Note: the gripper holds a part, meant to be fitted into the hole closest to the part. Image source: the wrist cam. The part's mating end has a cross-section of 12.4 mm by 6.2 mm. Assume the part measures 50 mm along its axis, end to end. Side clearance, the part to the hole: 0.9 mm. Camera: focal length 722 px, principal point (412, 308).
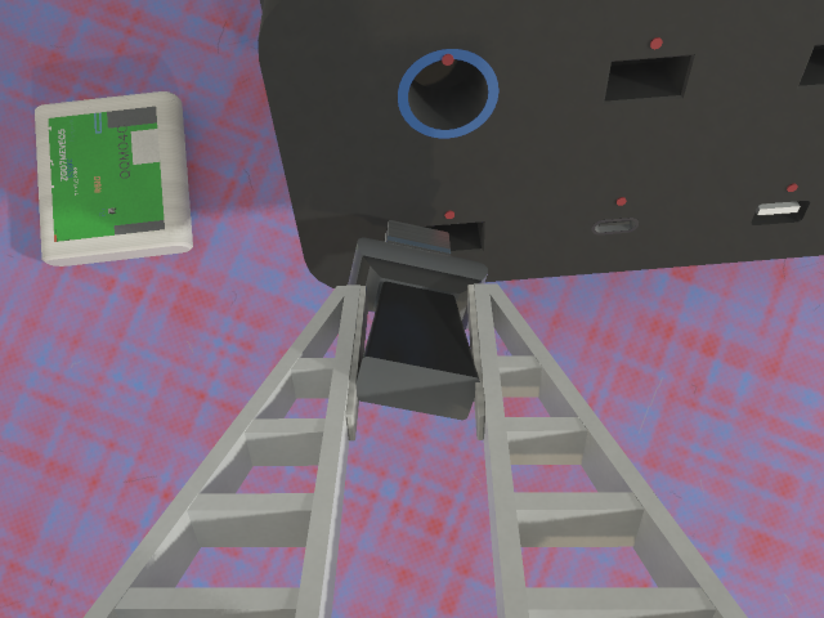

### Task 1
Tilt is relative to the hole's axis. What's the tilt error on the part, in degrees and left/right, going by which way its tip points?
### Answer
2° right

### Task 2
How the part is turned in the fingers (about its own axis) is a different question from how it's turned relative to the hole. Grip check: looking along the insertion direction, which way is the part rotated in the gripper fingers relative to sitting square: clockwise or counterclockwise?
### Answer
Clockwise

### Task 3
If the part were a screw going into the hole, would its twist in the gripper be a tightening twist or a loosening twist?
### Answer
It would be a tightening twist of 15 degrees.

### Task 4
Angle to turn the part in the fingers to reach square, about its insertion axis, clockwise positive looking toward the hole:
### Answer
-15°

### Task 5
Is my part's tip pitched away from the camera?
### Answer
Yes.

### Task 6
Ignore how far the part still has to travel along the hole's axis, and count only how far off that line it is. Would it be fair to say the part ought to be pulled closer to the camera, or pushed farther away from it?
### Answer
pushed

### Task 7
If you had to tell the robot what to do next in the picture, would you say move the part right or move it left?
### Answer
I'd say move it right.

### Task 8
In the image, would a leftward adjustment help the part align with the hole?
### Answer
No

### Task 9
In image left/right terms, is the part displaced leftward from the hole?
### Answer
Yes

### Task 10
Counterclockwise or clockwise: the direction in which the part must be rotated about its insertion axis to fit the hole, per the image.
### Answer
counterclockwise

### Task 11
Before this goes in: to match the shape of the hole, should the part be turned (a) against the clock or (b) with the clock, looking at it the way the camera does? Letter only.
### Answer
a
